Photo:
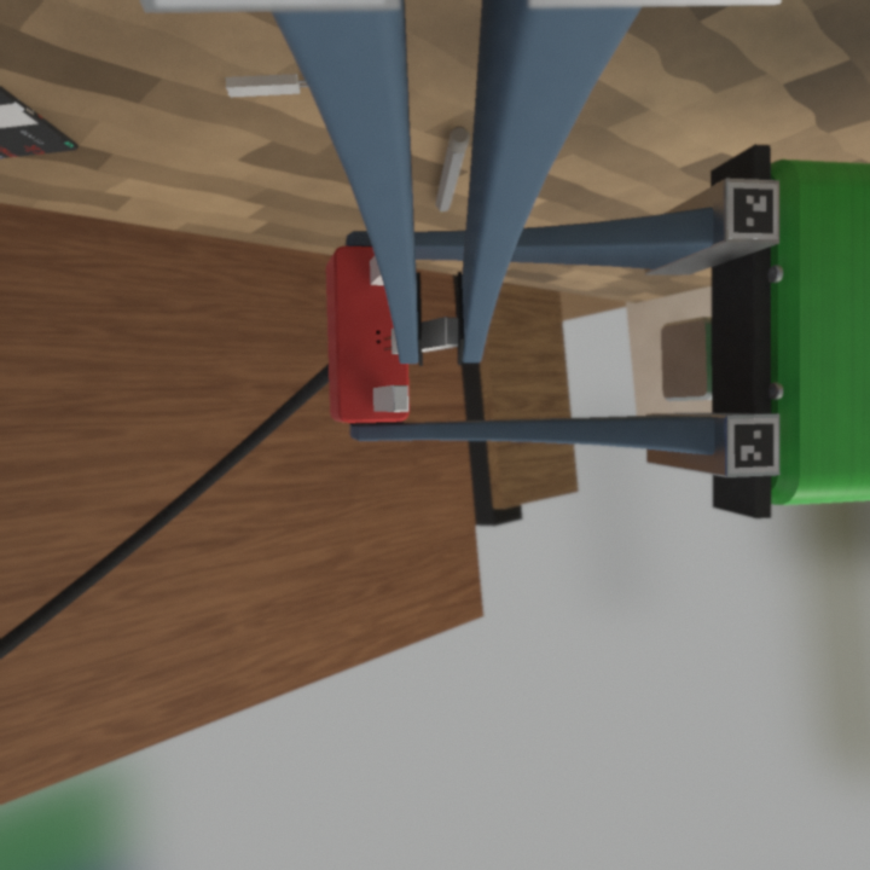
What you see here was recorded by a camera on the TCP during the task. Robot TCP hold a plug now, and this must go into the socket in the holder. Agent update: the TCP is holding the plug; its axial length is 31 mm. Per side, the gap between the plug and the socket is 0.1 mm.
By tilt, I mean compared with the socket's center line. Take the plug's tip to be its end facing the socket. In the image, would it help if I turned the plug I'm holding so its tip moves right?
Yes
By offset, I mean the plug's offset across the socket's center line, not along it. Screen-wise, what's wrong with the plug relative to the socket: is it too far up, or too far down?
It's too far down on the screen.
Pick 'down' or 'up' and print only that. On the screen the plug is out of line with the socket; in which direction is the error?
down
